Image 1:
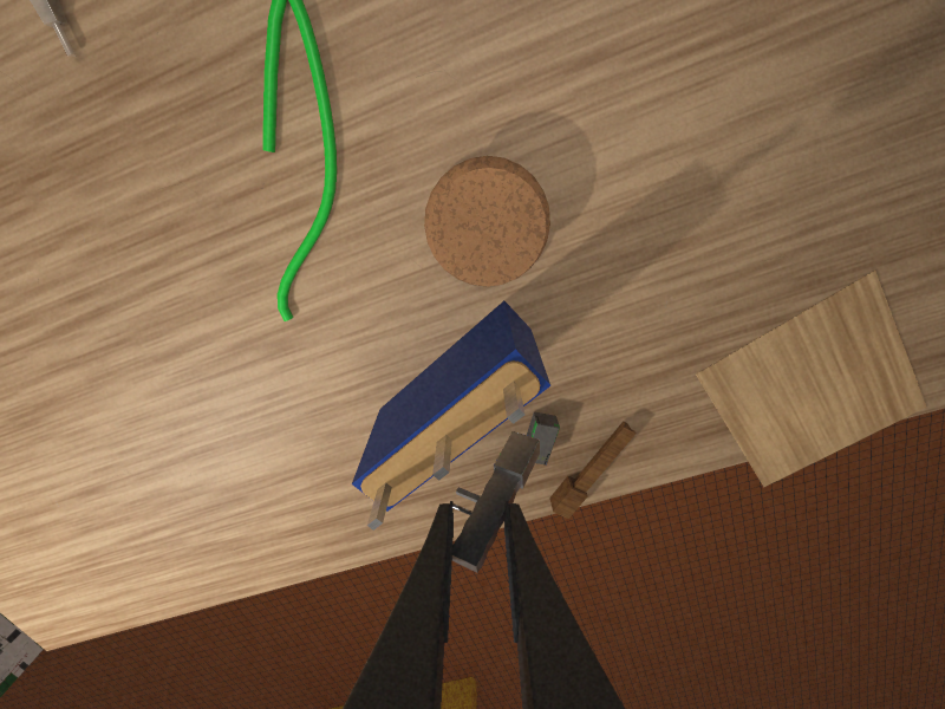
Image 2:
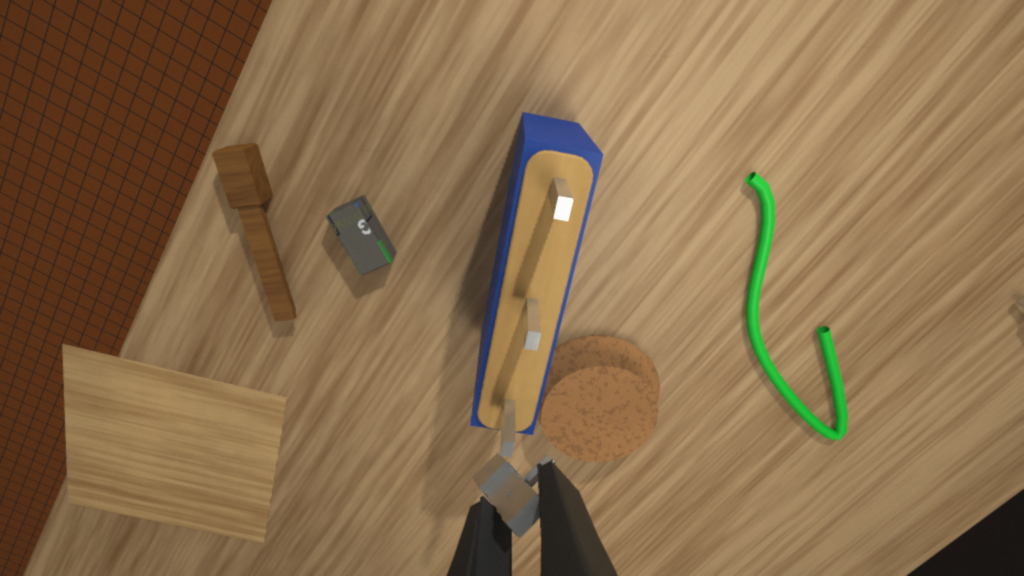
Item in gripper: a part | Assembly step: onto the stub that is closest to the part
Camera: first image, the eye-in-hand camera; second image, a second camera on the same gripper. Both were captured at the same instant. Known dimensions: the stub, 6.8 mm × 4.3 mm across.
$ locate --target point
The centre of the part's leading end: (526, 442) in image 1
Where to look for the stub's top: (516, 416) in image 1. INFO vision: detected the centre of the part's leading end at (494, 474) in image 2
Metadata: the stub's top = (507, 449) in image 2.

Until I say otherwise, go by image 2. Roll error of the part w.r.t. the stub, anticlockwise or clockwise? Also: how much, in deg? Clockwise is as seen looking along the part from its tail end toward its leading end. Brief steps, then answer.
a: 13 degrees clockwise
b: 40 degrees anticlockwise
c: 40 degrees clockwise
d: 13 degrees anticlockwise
Across its leading end, its midline runs from (481, 487) to (507, 462)
Matched to the stub, that would run from (491, 492) to (496, 456)
So it's rolled about 40° clockwise
=> c

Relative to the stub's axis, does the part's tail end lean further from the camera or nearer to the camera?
nearer

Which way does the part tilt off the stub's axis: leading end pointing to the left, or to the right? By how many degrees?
10 degrees left

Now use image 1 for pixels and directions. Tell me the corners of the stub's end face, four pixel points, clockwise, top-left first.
(506, 417), (518, 408), (525, 414), (513, 424)

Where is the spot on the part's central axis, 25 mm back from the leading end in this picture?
(499, 493)

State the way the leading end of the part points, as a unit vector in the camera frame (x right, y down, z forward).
[0.46, -0.62, 0.64]

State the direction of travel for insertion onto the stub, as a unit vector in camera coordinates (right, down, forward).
[0.00, -0.41, 0.91]

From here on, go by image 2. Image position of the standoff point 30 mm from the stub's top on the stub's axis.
(506, 514)

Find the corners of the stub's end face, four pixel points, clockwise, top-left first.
(503, 440), (515, 442), (511, 457), (500, 455)

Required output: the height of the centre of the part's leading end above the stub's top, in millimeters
13.9

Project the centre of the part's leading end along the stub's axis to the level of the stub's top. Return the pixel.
(495, 446)

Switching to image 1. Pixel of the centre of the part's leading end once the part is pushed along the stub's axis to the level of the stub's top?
(522, 422)
